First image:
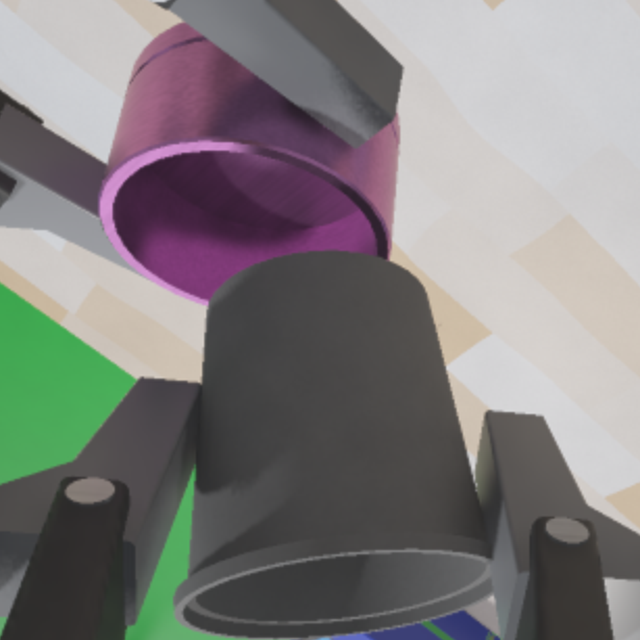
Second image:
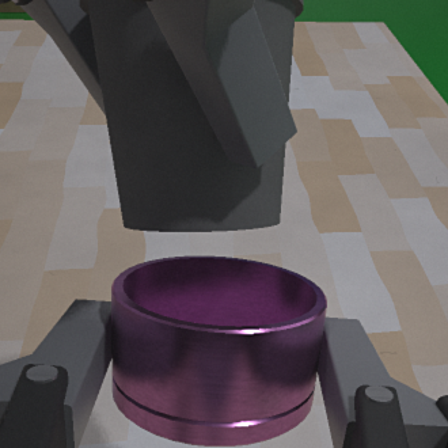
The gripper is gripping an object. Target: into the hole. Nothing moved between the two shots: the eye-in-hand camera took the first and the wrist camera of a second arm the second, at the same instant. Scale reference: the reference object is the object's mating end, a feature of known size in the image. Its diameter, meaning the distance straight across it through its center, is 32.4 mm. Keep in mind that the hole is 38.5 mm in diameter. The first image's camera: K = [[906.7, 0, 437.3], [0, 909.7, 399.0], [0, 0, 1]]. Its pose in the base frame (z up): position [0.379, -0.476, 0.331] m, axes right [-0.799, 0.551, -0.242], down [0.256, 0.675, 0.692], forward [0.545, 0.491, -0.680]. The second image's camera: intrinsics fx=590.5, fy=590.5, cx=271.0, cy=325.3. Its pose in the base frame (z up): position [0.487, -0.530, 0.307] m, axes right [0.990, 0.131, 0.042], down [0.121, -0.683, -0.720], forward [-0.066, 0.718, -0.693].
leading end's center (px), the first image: (319, 315)
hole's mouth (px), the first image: (247, 241)
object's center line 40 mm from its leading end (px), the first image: (344, 582)
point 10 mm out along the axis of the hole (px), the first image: (238, 298)
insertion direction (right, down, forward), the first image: [0.04, -0.89, 0.45]
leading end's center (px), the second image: (202, 223)
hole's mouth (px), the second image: (221, 287)
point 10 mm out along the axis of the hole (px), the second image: (225, 238)
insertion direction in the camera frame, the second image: [-0.10, 0.91, 0.39]
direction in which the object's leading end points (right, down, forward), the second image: [0.01, 0.96, 0.26]
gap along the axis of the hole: 9.9 mm
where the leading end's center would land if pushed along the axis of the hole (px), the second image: (200, 268)
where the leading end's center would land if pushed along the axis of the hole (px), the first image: (326, 260)
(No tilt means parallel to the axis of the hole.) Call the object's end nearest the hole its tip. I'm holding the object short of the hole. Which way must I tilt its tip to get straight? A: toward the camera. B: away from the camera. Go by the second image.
B
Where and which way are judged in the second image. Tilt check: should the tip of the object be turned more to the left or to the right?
left
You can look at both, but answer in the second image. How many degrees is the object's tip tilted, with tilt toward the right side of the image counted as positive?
6°
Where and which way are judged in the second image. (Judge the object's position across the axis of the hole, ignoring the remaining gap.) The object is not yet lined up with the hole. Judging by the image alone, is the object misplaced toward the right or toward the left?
Toward the left
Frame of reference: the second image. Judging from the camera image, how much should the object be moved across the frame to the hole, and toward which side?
4.6 mm toward the right
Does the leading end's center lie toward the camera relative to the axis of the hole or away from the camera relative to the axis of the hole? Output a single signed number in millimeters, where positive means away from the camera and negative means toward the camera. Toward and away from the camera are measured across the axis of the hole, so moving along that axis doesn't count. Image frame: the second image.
11.0
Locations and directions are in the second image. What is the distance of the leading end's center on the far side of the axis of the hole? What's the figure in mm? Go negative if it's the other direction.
11.0
